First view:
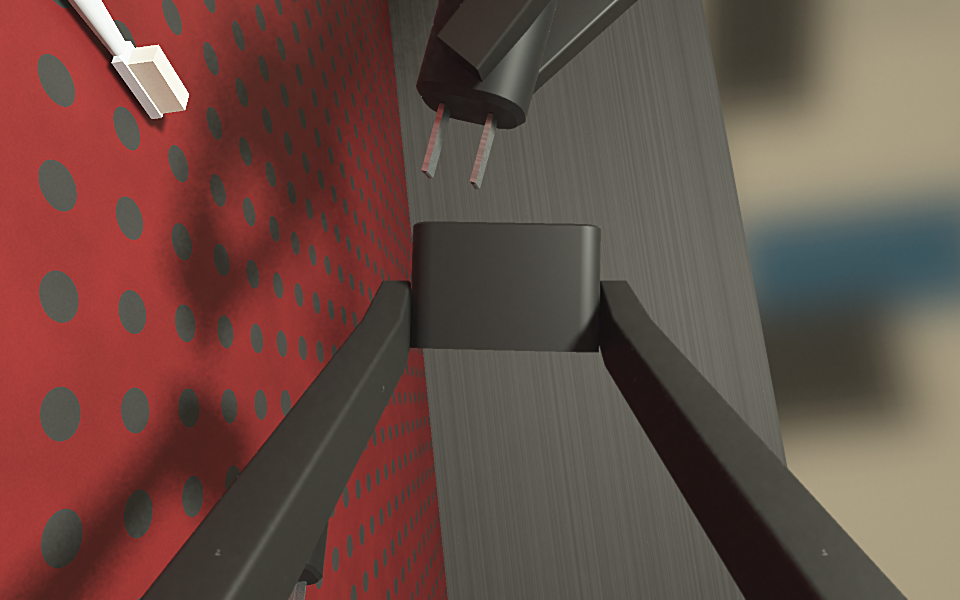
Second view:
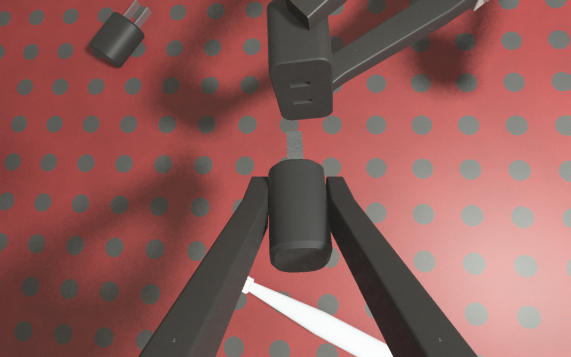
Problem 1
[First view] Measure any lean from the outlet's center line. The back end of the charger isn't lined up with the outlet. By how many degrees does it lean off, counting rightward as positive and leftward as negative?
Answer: +14°
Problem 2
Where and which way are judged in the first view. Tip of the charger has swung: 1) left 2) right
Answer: 1
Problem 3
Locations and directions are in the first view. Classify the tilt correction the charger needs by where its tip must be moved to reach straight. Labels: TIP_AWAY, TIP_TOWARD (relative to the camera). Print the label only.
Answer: TIP_TOWARD
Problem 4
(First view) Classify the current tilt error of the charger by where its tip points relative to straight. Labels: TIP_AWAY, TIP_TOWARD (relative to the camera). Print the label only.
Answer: TIP_AWAY
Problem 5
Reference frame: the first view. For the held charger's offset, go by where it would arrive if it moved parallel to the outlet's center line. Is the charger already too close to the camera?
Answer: No
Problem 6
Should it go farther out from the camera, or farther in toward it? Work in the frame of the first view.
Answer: Farther in toward the camera, 6.1 mm.
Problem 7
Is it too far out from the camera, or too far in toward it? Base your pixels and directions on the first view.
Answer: Too far out from the camera, 6.1 mm.
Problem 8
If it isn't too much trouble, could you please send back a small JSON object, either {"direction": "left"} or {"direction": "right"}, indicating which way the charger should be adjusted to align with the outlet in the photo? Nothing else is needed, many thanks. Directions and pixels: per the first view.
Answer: {"direction": "right"}
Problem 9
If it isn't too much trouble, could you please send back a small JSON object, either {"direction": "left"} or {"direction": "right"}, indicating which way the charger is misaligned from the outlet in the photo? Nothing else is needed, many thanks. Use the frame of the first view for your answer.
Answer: {"direction": "left"}
